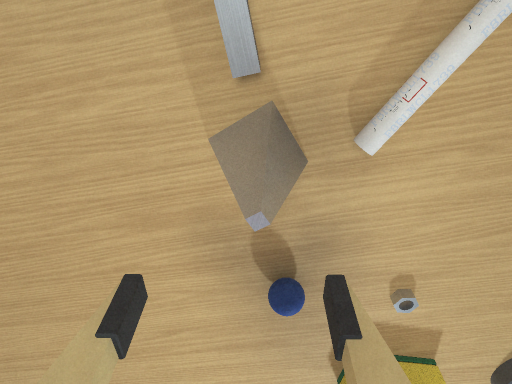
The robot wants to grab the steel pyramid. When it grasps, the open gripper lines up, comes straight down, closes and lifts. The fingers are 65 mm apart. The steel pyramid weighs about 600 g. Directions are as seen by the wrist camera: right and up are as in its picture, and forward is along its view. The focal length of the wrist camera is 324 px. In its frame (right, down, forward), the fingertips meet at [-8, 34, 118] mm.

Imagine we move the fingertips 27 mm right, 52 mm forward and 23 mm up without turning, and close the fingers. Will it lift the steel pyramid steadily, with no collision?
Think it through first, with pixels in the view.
Open fingertips: [230, 214] and [354, 214]
Their height above the table: 62 mm
Way in: clear.
The fingers overlap it by 18 mm from their tips.
They meet a corner or a slope.
That's too steep for friction to hold.
Answer: No

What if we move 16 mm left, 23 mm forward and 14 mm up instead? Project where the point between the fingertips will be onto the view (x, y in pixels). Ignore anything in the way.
[200, 238]

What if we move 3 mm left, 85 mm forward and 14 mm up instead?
[238, 224]

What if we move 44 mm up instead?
[234, 165]

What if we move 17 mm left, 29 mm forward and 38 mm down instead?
[200, 351]

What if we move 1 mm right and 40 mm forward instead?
[242, 262]

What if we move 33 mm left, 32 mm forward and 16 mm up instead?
[168, 231]

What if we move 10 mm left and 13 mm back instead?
[199, 297]
